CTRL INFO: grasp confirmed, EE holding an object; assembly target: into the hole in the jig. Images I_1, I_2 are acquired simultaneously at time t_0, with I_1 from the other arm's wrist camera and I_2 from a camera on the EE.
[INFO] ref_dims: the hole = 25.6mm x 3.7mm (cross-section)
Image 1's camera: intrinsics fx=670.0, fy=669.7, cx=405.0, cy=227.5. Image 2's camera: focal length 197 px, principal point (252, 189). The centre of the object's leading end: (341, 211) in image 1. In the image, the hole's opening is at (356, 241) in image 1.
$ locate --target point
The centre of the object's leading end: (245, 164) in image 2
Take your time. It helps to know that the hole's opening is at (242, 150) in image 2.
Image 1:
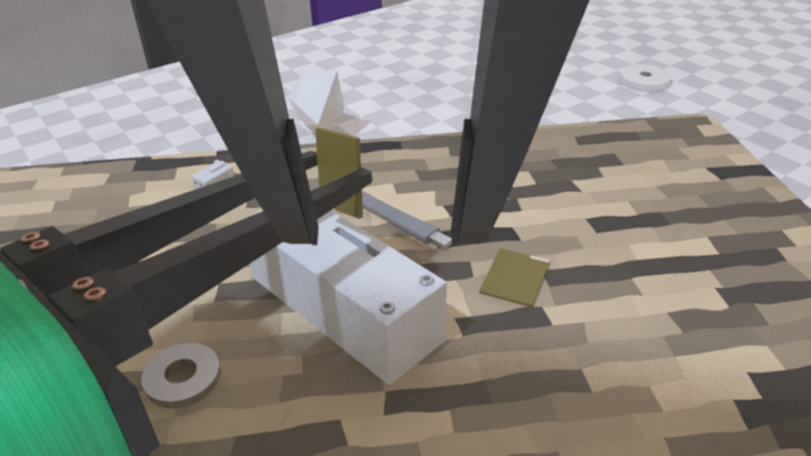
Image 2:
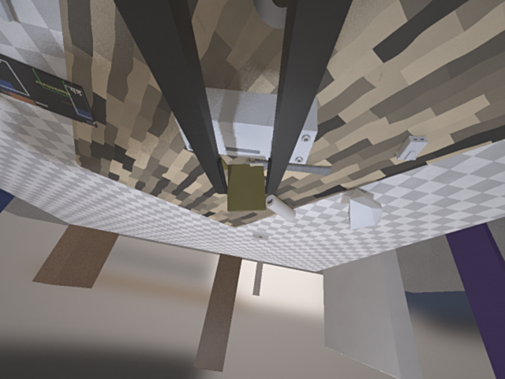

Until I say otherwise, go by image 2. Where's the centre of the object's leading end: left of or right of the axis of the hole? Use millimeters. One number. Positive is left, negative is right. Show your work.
Leading end at (245, 164), hole at (242, 150)
Gap along the axis ≈ 14.0 mm
Pushed straight in, it lands at (249, 148)
Its miss has a component of 6.0 px right
Scale that way ≈ 1.4 px/mm
Offset = 6.0 / 1.4 = 4.3 mm
Final answer: -4.3
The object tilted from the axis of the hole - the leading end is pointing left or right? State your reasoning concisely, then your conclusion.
Leading end at (245, 164)
30 mm back along its center line: (246, 207)
If it were straight, that would be at (237, 204)
The difference has a component of 10.7 px right
At about 1.64 px/mm, that's 10.7 / 1.64 = 6.5 mm
Its rear end leans asin(6.5 / 30) = 13° that way, so its leading end points left
Final answer: Left
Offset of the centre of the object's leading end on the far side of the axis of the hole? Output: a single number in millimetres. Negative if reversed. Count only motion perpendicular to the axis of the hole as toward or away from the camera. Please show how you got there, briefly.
Image 2: leading end at (245, 164), hole at (242, 150)
Image 1: leading end at (341, 211), hole at (356, 241)
Let g be the gap along the axis, d the offset away from image 2's camera, and s the offset to the right in image 2
s ≈ 4.3 mm
In image 2 it looks 8.3 mm out along the axis: 0.76 g + 0.65 d - 0.01 s = 8.3
In image 1 it looks -5.1 mm across the axis (right is positive): 0.87 d - 0.49 s = -5.1
Solving: g = 13.9 mm, d = -3.4 mm
Final answer: -3.4
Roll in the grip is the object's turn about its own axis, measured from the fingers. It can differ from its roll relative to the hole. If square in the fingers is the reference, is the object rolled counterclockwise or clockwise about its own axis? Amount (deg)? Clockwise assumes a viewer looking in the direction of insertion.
Counterclockwise, 1°
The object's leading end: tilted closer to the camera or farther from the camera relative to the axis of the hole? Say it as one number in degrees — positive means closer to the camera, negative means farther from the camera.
9
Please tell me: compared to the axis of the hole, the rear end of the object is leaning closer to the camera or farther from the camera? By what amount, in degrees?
Farther, 9°
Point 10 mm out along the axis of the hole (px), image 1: (354, 221)
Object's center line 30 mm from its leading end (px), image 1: (337, 137)
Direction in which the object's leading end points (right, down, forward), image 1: [0.01, 0.93, 0.38]
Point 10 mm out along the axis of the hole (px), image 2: (239, 161)
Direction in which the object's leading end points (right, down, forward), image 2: [-0.04, -0.94, 0.34]
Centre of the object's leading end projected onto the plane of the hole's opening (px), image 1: (343, 238)
